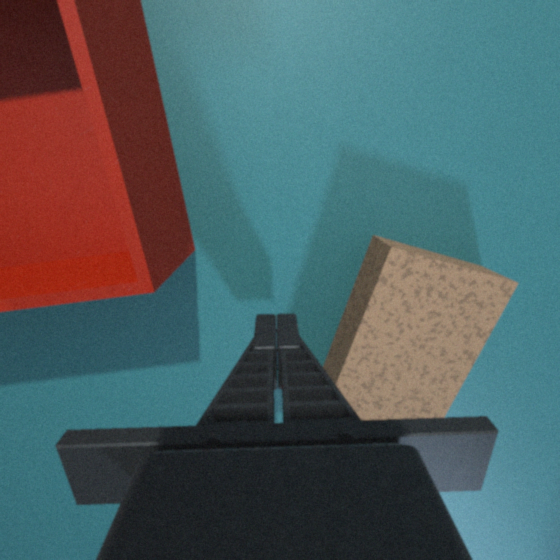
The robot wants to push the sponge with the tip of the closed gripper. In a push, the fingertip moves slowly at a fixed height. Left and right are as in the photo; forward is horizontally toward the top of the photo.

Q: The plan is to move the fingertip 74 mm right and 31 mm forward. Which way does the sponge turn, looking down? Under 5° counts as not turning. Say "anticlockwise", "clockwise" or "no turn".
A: clockwise
